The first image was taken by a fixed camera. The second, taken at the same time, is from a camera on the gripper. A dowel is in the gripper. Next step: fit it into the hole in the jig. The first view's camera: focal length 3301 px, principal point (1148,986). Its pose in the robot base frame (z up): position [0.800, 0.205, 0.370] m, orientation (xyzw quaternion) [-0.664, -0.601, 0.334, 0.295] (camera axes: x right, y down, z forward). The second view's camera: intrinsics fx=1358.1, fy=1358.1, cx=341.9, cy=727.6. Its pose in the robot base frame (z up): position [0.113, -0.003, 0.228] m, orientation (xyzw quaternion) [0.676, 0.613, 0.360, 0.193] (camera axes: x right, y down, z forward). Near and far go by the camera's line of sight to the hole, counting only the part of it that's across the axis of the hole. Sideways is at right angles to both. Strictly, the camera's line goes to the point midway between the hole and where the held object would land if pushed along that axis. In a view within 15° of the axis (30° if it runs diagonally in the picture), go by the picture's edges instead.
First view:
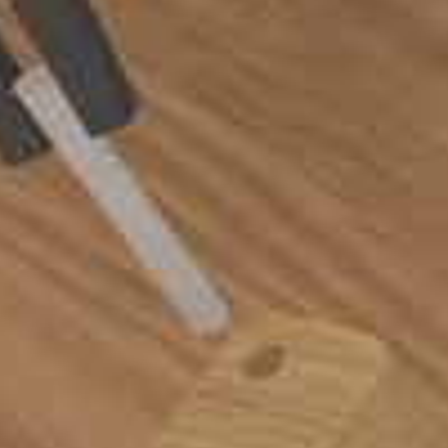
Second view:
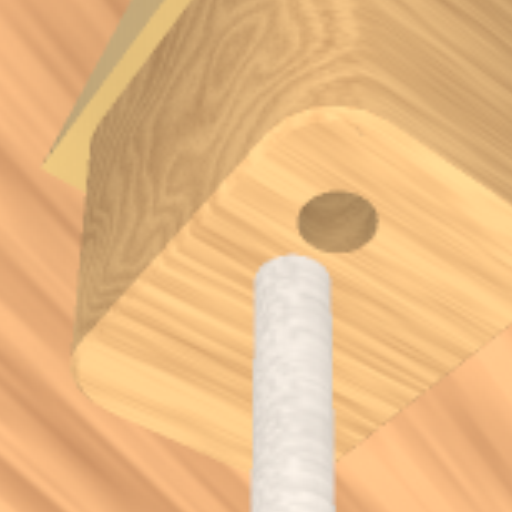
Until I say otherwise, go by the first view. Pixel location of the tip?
(210,319)
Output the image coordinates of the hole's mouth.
(263,362)
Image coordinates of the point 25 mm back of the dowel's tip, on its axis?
(144,230)
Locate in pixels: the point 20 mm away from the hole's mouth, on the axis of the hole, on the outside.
(212,293)
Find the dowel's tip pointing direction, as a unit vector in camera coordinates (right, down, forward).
[0.28, 0.53, 0.80]
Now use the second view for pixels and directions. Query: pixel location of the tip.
(292,283)
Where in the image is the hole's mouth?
(337,223)
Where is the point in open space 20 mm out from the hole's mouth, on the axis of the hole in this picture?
(340,360)
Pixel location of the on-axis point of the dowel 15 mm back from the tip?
(292,393)
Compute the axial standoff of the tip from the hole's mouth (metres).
0.012
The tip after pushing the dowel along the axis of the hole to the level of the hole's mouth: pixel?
(292,202)
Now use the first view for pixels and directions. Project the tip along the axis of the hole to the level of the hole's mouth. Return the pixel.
(240,360)
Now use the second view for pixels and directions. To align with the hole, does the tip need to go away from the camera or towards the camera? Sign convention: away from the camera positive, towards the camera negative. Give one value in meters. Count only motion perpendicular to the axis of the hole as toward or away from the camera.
+0.003
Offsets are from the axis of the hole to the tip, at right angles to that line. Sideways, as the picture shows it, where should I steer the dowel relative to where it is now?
Further right
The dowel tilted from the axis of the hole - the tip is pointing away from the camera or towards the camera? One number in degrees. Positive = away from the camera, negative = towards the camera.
0
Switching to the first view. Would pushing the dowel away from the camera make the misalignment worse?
Yes
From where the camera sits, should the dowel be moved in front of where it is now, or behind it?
in front
